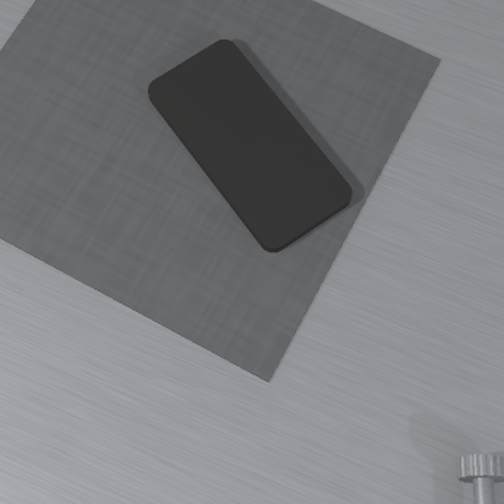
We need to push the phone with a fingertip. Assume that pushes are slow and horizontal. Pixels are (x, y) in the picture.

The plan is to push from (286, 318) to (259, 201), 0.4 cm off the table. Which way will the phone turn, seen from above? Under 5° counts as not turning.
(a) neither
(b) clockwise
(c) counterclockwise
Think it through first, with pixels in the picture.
In the picture, it goes mostly up.
The center of mass is at (247, 142).
The push's line passes through the center of mass.
Pushing up, through the center of mass, slides it with almost no turn.
Answer: a
